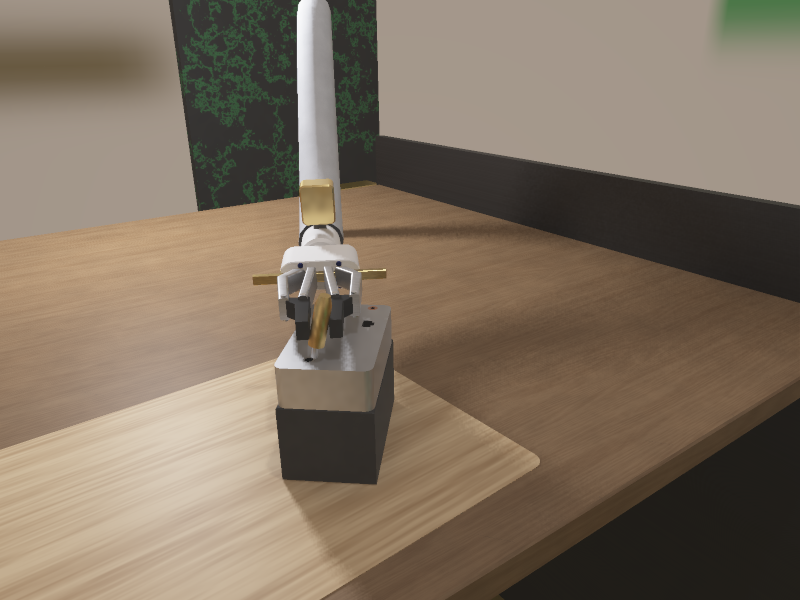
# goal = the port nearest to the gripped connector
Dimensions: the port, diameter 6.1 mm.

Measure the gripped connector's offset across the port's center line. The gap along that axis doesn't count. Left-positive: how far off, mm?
-4.0 mm
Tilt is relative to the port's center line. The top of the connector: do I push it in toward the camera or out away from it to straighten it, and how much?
Out away from the camera, 4 degrees
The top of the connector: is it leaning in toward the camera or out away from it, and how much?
In toward the camera, 4 degrees
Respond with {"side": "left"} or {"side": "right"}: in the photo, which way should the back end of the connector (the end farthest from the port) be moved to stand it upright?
{"side": "left"}
